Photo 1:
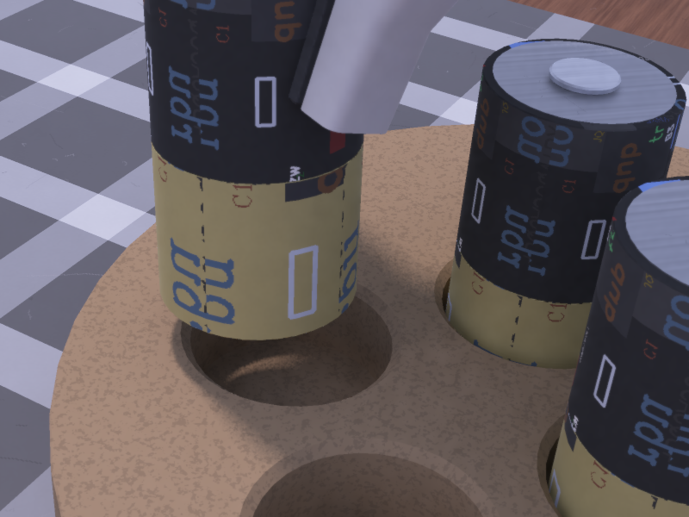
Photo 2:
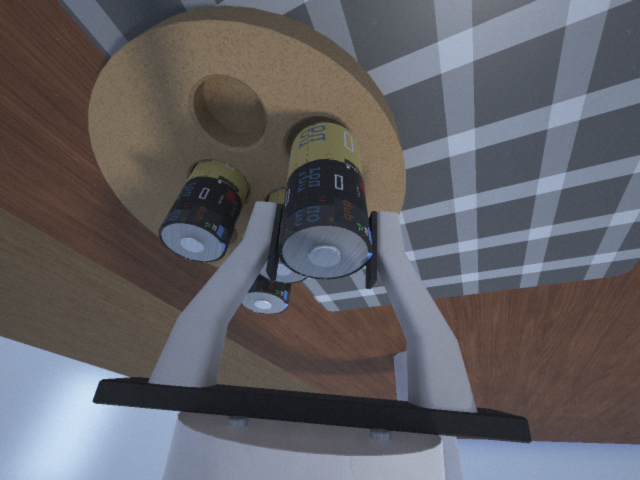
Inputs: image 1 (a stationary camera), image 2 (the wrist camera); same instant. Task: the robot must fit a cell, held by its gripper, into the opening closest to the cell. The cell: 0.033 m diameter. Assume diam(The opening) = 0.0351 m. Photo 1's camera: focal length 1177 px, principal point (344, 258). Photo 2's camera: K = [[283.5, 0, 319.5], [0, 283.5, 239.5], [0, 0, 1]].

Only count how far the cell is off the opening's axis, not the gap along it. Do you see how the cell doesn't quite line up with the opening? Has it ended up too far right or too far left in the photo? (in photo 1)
It's ended up too far left.

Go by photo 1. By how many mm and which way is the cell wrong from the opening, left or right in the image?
6.1 mm left

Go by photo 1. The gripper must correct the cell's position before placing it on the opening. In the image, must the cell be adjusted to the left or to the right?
To the right

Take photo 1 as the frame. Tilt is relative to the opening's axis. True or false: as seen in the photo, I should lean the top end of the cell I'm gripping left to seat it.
False

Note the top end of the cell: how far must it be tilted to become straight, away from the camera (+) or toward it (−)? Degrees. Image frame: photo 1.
-3°
